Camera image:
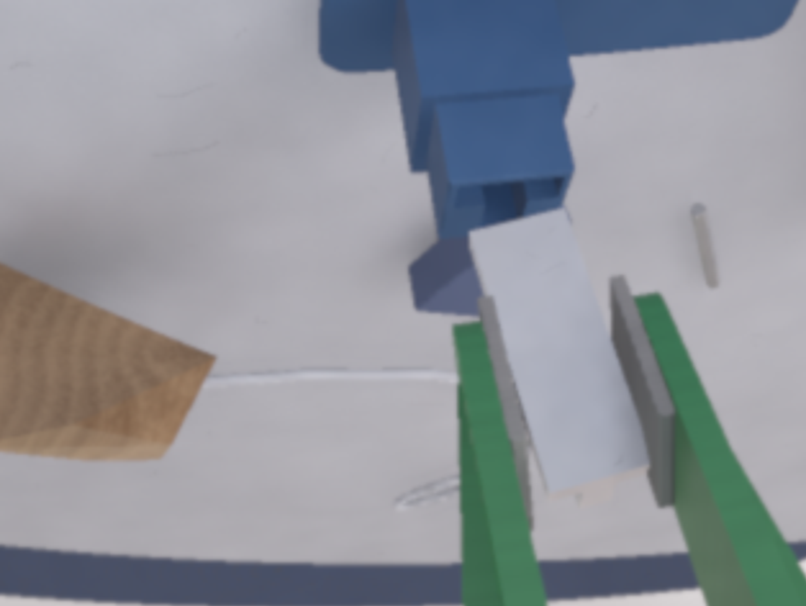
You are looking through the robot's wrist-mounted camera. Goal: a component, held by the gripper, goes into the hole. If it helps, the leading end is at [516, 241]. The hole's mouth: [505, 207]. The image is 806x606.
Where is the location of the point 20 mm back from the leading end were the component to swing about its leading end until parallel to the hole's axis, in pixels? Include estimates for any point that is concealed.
[546, 389]
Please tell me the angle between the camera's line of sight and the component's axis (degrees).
66
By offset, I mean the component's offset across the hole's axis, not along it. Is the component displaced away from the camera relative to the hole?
No
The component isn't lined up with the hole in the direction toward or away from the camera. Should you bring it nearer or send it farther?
Farther
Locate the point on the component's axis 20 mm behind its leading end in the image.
[563, 385]
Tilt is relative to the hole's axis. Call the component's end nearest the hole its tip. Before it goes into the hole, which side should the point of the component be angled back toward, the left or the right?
It should be angled back toward the right.
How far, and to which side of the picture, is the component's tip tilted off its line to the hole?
6° to the left
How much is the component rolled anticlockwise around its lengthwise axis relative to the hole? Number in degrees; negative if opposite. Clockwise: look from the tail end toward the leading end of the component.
7
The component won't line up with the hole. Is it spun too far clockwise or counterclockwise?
It's spun 7° too far counterclockwise.
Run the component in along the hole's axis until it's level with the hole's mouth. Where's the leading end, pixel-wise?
[507, 194]
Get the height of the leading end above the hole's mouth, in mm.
6.7
